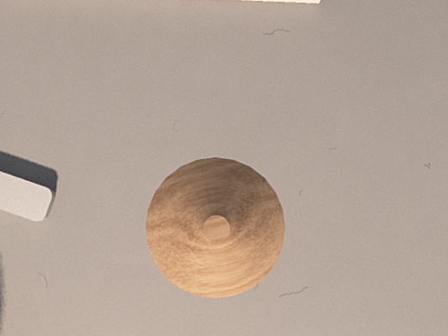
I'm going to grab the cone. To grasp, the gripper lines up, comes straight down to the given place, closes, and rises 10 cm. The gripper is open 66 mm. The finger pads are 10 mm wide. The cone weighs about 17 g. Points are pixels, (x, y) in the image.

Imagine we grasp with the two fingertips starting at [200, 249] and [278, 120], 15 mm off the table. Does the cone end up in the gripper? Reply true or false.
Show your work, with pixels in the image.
Way in: a finger hits the cone at [202, 251].
Answer: false
